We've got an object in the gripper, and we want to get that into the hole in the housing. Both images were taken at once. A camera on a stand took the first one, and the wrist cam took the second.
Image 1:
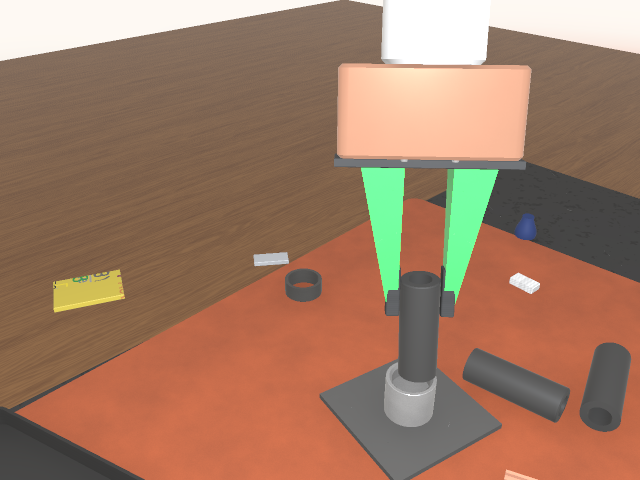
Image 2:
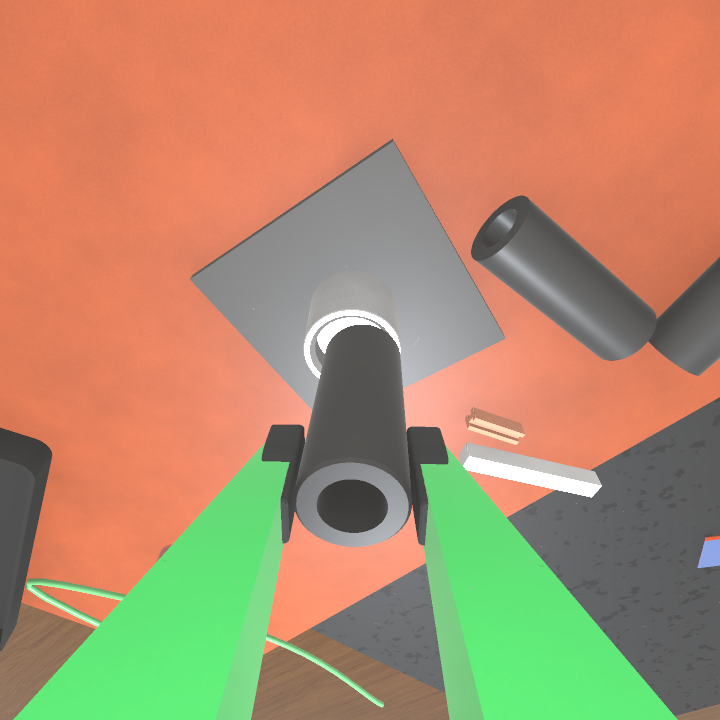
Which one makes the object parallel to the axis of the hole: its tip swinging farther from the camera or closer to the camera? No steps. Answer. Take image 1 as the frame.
Farther
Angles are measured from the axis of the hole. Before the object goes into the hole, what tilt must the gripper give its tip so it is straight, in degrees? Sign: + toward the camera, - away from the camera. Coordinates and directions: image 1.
-8°
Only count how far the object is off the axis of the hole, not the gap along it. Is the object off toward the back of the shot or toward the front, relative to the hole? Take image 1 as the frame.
Toward the back
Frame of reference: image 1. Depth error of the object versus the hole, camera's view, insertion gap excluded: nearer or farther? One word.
farther
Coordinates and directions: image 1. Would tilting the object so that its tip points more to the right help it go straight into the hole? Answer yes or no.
no
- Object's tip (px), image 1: (417, 371)
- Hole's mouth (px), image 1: (411, 377)
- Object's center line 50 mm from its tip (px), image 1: (419, 313)
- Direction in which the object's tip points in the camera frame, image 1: [0.03, 0.92, 0.38]
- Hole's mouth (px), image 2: (352, 352)
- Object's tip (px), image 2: (362, 359)
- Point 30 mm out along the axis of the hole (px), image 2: (350, 401)
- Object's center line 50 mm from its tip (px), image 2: (357, 437)
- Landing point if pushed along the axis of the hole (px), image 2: (362, 351)
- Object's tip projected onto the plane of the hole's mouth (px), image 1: (416, 376)
